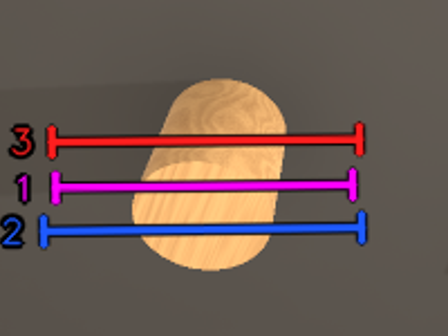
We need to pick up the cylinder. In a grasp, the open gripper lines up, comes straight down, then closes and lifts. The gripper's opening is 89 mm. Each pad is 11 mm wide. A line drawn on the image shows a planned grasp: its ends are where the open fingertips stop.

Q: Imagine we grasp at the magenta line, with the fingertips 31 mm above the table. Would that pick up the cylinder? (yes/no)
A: yes
